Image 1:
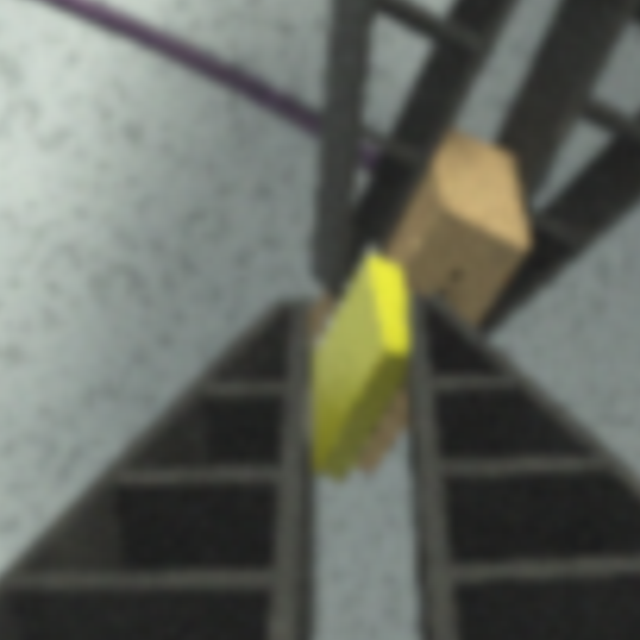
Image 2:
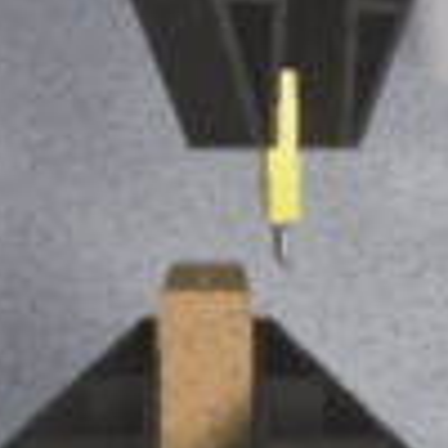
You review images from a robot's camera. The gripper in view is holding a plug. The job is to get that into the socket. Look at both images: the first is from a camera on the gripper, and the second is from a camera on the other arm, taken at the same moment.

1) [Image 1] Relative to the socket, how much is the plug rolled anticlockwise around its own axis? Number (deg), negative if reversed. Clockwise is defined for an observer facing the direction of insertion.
2

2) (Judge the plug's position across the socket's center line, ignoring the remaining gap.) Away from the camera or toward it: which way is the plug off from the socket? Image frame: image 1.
toward

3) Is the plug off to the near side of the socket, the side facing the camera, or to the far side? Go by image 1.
near

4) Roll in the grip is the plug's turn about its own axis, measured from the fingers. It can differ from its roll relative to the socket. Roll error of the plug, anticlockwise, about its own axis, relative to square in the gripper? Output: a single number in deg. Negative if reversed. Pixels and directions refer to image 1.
-28
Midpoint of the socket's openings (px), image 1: [427, 318]
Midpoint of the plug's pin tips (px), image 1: [345, 294]
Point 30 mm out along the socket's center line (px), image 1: [442, 473]
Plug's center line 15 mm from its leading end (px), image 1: [356, 362]
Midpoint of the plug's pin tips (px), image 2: [280, 261]
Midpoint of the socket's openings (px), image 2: [204, 279]
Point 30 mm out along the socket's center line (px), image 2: [204, 57]
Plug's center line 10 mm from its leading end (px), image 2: [278, 188]
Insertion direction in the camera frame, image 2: [0.00, 1.00, 0.09]
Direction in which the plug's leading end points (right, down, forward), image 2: [0.04, 0.99, 0.15]
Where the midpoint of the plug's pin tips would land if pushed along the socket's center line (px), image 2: [280, 279]
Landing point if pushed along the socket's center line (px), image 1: [345, 283]
